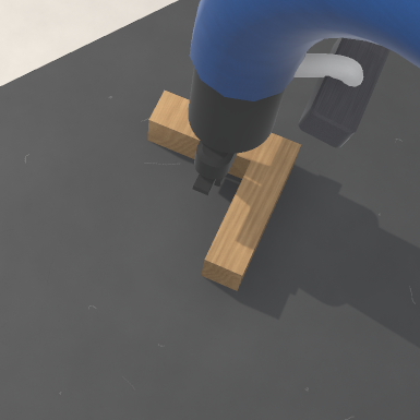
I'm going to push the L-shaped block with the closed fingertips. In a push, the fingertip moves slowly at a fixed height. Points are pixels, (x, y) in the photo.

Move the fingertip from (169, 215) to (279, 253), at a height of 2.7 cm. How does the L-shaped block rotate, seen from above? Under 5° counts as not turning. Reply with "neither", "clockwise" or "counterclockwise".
counterclockwise
